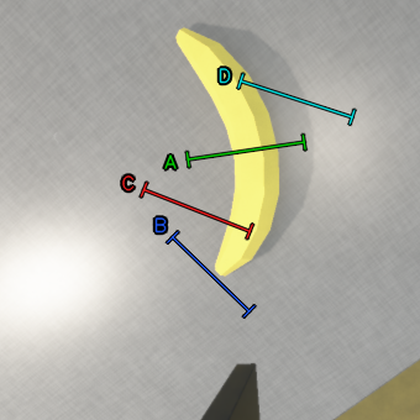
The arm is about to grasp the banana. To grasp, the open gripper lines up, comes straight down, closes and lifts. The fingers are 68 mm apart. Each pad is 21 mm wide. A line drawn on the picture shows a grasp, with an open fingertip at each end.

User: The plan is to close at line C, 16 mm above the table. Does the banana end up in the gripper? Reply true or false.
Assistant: false
